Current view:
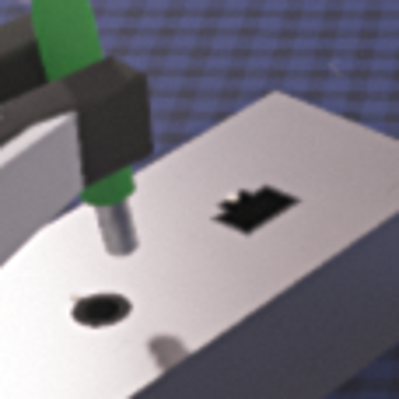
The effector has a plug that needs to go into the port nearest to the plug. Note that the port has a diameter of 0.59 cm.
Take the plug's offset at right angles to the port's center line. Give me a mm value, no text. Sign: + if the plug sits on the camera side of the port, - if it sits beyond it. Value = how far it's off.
-2.8
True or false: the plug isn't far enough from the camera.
False
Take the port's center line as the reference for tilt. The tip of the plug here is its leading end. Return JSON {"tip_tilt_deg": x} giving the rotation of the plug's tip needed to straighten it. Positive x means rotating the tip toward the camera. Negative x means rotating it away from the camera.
{"tip_tilt_deg": -3}
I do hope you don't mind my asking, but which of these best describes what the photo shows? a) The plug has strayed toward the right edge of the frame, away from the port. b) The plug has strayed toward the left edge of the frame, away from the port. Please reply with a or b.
a
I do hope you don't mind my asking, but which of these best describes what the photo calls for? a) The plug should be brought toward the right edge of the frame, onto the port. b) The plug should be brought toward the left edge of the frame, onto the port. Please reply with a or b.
b
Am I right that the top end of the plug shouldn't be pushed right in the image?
No
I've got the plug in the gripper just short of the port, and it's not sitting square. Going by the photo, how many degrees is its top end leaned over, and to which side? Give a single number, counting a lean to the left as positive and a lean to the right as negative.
5°
